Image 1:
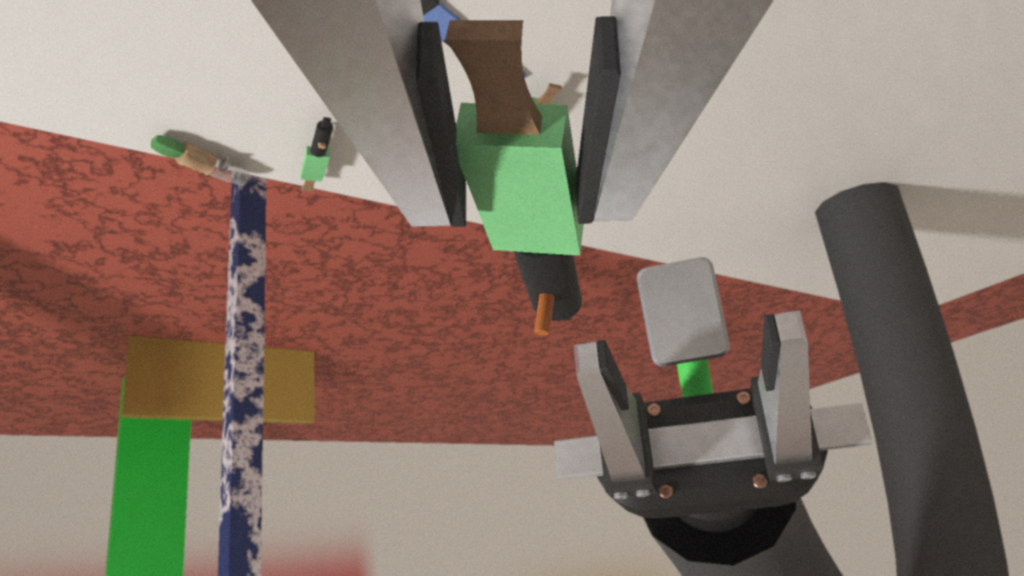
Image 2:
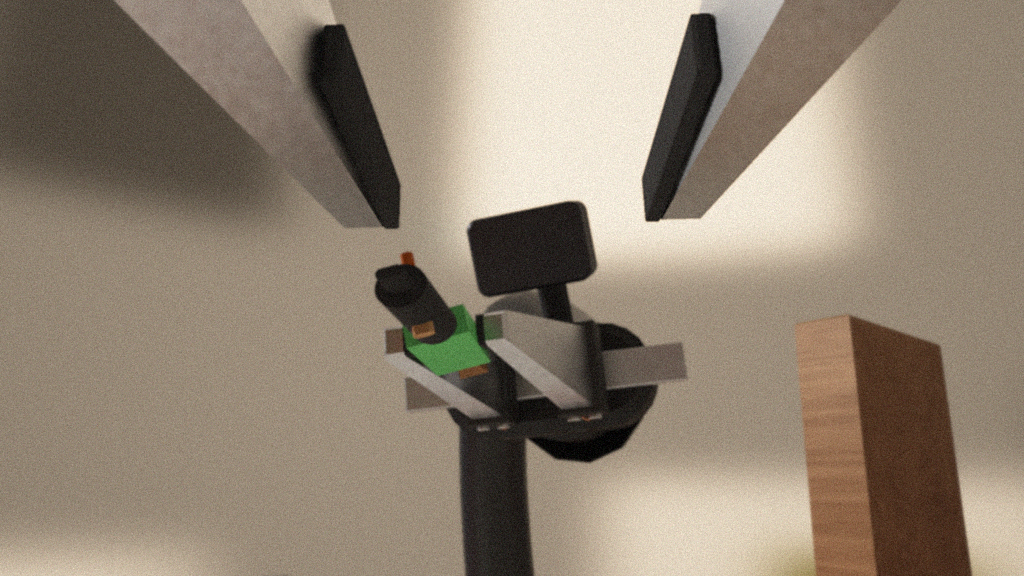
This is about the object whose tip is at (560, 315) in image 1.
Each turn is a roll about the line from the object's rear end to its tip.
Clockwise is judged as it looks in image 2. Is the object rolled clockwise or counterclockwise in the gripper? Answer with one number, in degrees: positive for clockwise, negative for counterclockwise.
-10
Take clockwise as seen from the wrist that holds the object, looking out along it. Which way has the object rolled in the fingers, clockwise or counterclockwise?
clockwise
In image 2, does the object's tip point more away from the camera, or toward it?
toward
